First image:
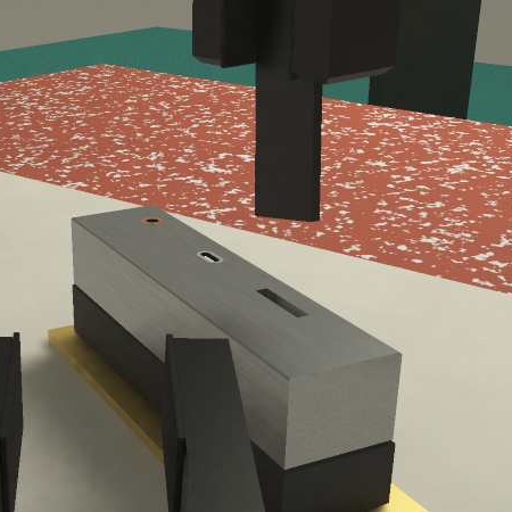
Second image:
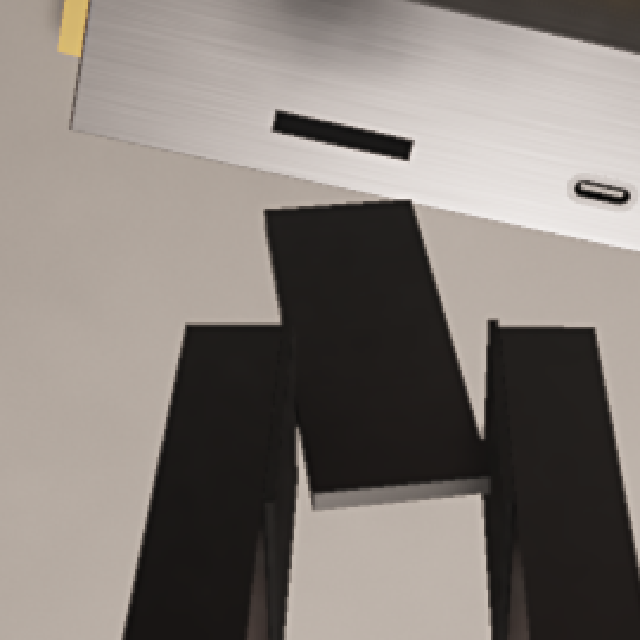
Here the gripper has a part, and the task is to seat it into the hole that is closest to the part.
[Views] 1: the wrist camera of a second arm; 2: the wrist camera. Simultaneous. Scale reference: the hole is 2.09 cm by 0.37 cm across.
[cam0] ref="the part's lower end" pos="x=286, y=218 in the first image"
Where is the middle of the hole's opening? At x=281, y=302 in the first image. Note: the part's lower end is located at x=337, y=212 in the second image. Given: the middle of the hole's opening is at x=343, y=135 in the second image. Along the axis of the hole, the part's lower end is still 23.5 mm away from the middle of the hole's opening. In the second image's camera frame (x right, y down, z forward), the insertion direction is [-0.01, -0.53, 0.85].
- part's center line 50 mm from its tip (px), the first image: x=289, y=16
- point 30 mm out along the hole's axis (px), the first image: x=287, y=194
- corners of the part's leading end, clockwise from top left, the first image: x=254, y=216, x=262, y=215, x=319, y=221, x=311, y=222
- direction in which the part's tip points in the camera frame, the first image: [0.03, 0.97, 0.24]
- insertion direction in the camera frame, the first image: [0.03, 0.91, 0.42]
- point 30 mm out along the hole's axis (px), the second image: x=336, y=234
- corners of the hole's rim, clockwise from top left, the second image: x=275, y=109, x=415, y=139, x=409, y=162, x=270, y=131
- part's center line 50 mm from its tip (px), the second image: x=395, y=462
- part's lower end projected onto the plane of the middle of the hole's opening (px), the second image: x=342, y=136
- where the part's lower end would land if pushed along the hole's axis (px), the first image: x=282, y=302
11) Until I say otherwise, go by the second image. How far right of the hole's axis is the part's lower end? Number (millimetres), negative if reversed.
0.0
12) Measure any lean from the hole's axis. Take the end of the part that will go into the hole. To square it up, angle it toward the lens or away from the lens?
Away from the lens
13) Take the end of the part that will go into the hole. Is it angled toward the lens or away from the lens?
Toward the lens
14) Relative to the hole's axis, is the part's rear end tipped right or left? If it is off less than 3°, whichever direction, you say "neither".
right
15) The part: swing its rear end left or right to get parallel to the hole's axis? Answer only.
left
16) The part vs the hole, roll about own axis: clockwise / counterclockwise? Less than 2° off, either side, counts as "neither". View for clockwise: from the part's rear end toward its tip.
counterclockwise
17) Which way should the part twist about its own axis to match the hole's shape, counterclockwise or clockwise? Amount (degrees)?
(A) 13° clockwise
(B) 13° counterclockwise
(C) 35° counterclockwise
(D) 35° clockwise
A
